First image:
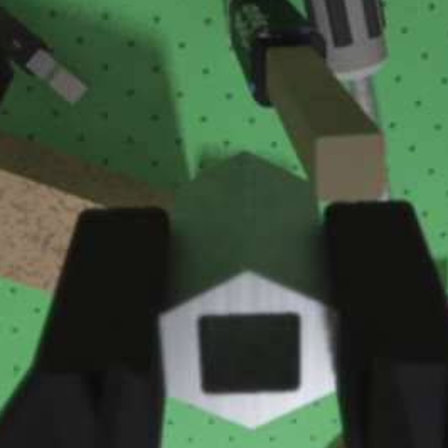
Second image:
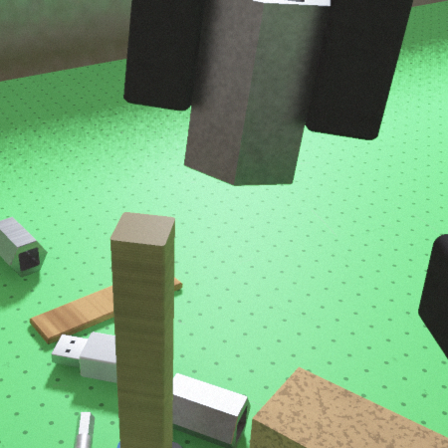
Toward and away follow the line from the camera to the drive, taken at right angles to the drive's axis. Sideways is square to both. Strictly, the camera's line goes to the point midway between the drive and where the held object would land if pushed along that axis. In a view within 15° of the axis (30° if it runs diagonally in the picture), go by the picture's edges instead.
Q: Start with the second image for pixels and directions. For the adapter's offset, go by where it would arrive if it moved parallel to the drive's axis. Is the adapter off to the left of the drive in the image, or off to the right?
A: It's off to the right.

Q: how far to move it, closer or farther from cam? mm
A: farther, 1.6 mm

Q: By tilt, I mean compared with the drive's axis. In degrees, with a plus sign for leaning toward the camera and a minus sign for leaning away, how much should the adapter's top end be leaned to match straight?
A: +7°

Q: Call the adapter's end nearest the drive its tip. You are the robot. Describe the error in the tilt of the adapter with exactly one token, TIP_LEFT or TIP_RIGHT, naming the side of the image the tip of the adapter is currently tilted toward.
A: TIP_LEFT

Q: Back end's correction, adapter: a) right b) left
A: b
